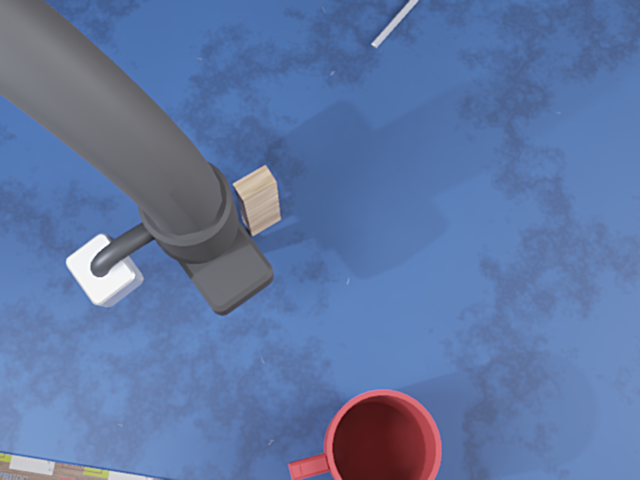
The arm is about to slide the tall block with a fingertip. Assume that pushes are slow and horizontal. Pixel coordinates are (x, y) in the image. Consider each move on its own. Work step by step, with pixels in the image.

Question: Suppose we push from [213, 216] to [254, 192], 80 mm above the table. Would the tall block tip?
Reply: Center of mass: [258, 203]
The push is 80 mm up, and the edge of the base is 14 mm past the center of mass.
Tipping takes table friction over about 0.2, and most tables have more.
Answer: Yes

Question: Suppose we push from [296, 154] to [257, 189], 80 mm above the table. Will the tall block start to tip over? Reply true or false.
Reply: Center of mass: [258, 203]
The push is 80 mm up, and the edge of the base is 16 mm past the center of mass.
Tipping takes table friction over about 0.2, and most tables have more.
Answer: true
